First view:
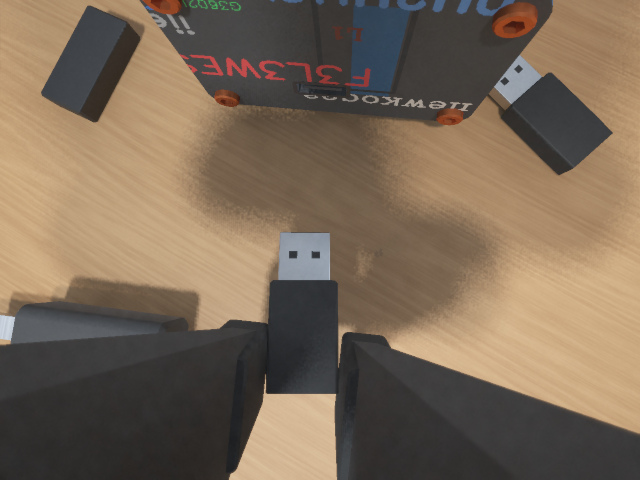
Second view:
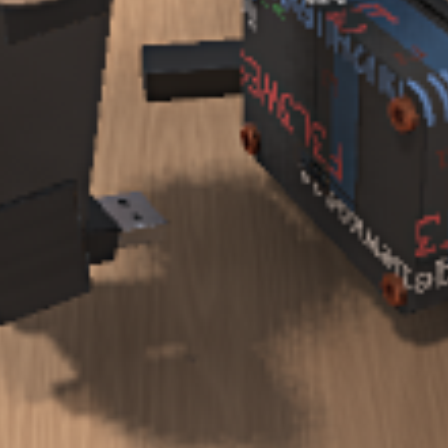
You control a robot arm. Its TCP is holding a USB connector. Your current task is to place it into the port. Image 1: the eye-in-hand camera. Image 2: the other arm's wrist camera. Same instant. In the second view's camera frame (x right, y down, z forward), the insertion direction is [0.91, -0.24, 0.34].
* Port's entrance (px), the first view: [321, 89]
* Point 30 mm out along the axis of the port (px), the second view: [182, 206]
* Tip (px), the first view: [305, 234]
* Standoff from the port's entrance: 0.0367 m
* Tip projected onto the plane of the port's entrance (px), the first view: [321, 89]
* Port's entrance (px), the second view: [313, 168]

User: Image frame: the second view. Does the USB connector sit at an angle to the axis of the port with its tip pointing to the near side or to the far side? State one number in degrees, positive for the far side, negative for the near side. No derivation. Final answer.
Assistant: +13

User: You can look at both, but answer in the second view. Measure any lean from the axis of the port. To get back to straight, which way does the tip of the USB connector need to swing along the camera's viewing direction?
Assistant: Toward the camera
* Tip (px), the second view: [152, 215]
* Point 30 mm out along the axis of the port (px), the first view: [308, 207]
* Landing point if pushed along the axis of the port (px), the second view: [313, 168]
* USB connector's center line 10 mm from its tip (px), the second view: [109, 222]

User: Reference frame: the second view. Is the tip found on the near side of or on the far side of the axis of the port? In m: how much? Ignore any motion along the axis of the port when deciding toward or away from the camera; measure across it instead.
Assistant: 0.0000 m
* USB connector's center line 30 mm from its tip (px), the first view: [303, 364]
